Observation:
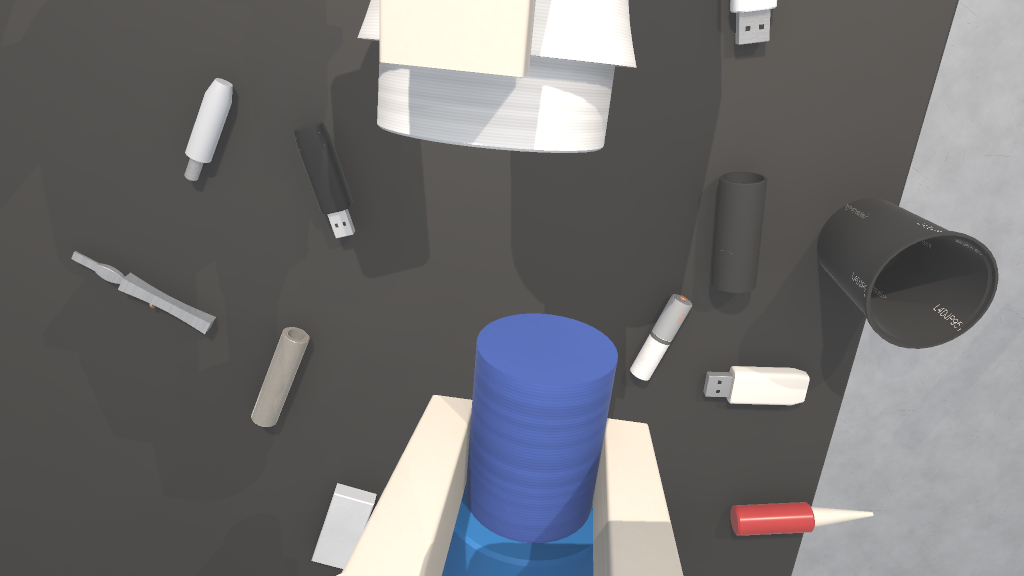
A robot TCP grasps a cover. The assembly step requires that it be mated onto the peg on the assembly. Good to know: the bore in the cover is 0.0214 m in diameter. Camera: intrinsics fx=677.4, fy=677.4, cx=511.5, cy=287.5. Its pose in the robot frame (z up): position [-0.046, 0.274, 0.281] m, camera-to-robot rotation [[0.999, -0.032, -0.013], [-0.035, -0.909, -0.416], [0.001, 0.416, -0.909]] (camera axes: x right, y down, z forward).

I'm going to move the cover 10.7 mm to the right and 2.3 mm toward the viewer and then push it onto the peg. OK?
No. Tilt the cover's tail end 6.4 degrees toward the viewer, pivoting on its leading end. Then make that move, and guide it straight on.
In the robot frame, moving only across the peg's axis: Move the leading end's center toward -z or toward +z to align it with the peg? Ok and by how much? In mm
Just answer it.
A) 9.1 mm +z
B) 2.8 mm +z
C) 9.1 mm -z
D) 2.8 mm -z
B
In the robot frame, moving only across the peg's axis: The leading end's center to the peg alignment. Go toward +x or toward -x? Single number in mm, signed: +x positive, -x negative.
+10.5
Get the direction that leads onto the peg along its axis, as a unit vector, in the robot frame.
[-0.12, -0.99, -0.01]
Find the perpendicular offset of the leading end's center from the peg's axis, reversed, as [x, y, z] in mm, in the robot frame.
[10.5, -1.3, 2.8]
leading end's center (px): (491, 135)
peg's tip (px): (547, 346)
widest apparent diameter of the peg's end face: 142 px
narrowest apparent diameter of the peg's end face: 69 px
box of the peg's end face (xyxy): [476, 313, 617, 385]
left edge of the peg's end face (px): (477, 339)
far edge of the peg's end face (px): (547, 314)
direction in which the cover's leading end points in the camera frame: [-0.10, 0.94, 0.32]
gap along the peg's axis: 29.6 mm
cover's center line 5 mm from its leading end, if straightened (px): (494, 96)
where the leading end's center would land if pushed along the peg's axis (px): (476, 331)
